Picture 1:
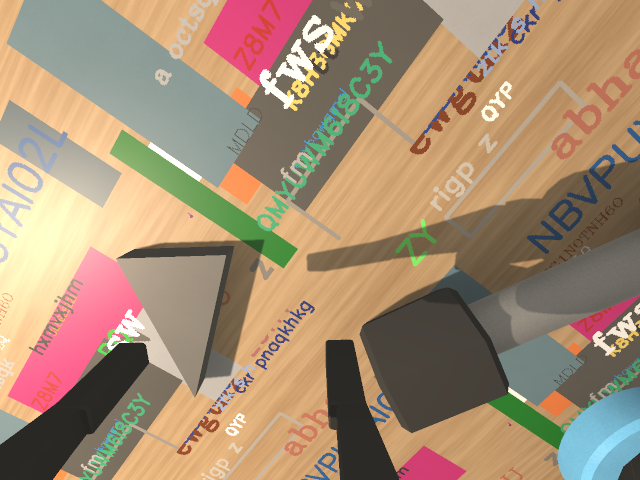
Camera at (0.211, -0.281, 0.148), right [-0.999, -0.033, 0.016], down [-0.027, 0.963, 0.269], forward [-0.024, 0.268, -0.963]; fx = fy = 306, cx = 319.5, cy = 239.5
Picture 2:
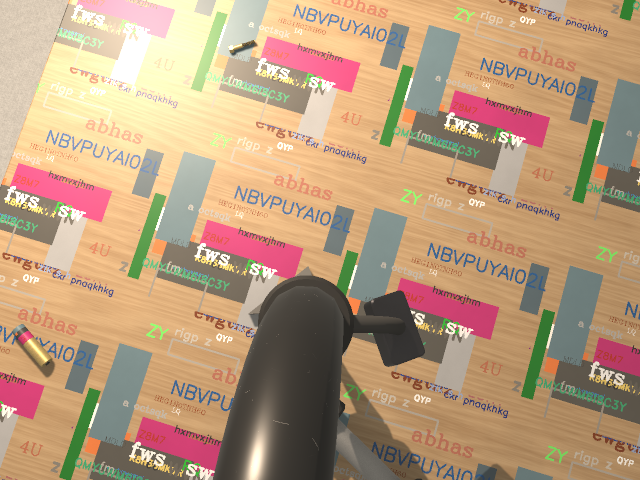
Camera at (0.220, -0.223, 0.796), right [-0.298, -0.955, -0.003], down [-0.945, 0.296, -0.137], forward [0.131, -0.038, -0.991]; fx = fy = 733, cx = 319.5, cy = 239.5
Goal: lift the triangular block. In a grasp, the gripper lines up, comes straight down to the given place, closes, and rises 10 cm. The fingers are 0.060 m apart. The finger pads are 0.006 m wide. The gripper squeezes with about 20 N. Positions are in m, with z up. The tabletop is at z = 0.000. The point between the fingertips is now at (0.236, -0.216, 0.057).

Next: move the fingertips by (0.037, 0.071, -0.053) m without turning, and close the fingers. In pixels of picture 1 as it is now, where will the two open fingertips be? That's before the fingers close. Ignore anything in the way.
(144, 401) and (251, 399)

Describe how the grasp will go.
The fingers miss it, and close on air.

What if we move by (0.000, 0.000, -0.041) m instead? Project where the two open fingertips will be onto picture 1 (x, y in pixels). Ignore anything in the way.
(193, 298) and (322, 297)
